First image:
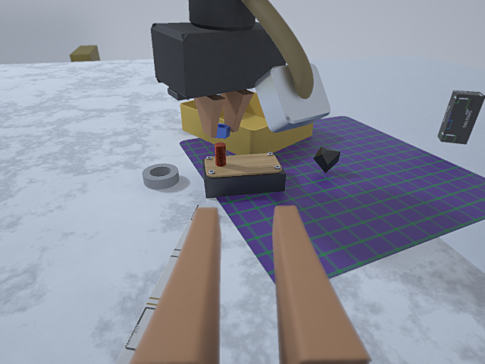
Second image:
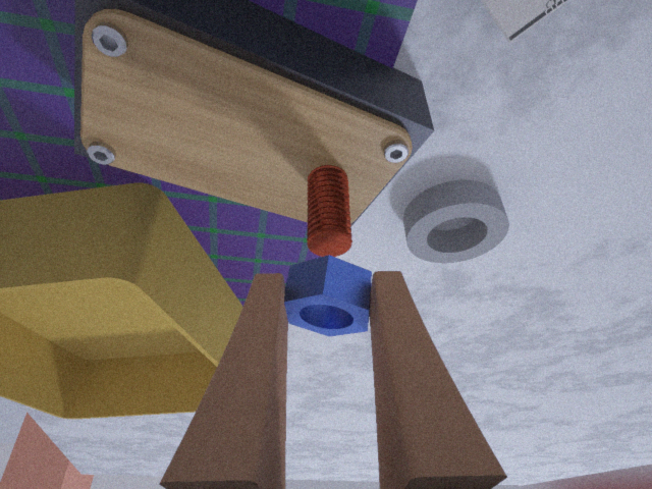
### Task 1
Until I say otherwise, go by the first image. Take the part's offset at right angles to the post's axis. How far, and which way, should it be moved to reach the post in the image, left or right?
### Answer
0.8 mm right
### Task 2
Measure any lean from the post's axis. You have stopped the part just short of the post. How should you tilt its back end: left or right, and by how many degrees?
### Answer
Left, 7.2°
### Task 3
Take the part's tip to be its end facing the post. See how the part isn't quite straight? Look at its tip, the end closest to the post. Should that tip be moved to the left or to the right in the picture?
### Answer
Right
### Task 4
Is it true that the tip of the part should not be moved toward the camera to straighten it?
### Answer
Yes
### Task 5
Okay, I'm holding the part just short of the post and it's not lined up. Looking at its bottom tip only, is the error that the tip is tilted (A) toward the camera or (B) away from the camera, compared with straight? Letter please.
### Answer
A
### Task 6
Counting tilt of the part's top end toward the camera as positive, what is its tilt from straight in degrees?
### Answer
-4.8°
